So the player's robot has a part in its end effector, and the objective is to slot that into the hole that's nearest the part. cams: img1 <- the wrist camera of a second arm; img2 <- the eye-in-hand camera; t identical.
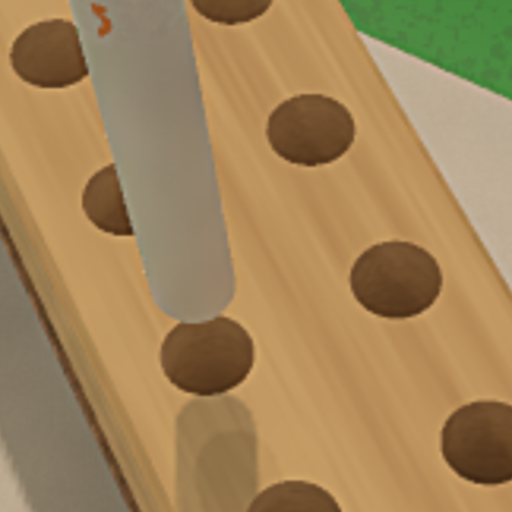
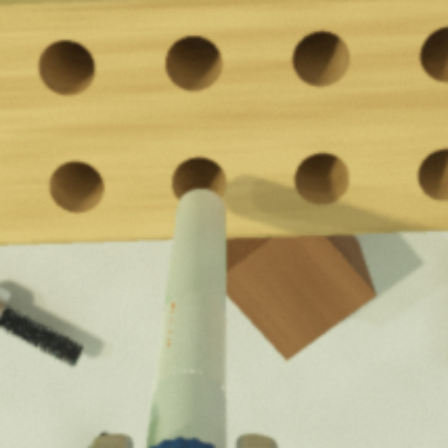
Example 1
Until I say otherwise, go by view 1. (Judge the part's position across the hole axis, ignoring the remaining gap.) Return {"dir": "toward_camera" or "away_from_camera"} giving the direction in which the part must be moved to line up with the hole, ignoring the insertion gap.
{"dir": "away_from_camera"}
